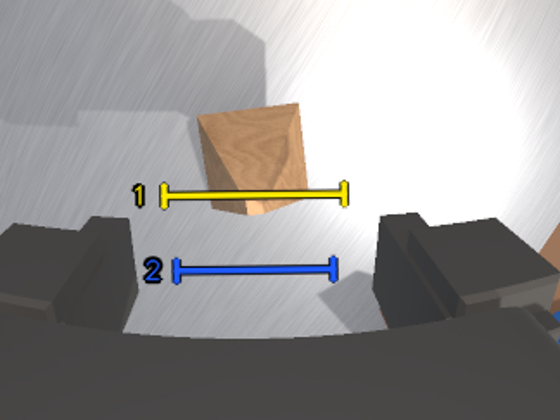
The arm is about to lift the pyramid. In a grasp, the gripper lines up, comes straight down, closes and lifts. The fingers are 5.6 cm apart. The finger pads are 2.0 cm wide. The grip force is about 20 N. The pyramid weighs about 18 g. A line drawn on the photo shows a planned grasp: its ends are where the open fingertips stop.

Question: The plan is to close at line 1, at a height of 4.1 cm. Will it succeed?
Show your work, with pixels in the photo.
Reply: Open fingertips: (164, 196) and (344, 193)
Way in: clear.
The fingers overlap it by 0.7 cm from their tips.
Width at the pads: 0.8 cm
Once gripped, the pads press on it about 20° from head-on.
Weight: about 18 g
Center of mass: (254, 169), 0.0 cm horizontally from the middle of where it's gripped
The pads can hold that.
Answer: Yes.
